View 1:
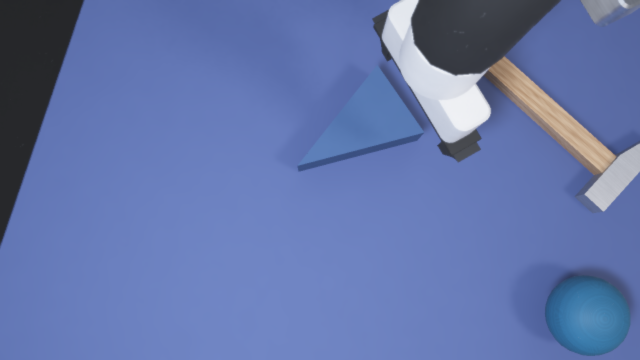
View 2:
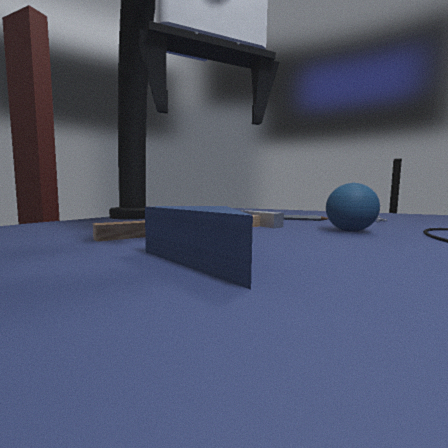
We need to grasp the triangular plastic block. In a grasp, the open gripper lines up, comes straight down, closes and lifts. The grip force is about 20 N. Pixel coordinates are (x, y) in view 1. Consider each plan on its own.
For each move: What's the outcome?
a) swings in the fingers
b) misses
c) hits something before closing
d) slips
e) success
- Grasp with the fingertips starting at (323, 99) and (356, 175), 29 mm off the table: e
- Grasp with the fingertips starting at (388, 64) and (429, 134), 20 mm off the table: b
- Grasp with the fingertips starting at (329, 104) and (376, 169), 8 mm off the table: e
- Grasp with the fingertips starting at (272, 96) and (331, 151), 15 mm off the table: c
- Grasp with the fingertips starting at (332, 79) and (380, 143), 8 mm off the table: c
